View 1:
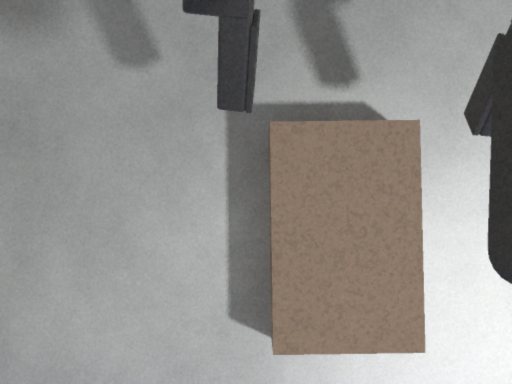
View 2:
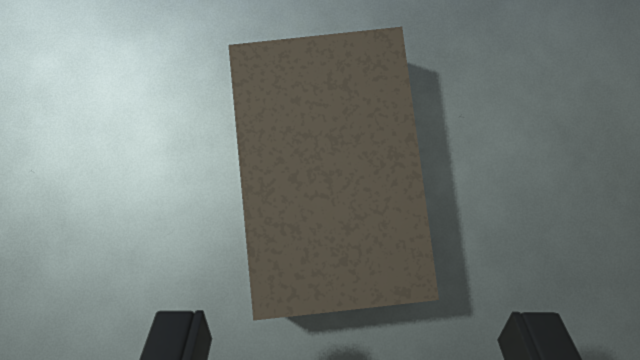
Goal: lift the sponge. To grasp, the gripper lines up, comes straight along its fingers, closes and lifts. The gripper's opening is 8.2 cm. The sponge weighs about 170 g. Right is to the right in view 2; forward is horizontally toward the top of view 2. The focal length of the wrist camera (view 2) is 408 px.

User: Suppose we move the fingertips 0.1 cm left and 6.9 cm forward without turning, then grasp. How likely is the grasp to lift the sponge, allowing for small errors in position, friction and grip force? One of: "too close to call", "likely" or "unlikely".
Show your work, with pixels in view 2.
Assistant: Open fingertips: (213, 84) and (491, 85)
Their height above the table: 6.5 cm
Way in: clear.
Between the pads: nothing. They close 4.3 cm to the side of it.
Answer: unlikely
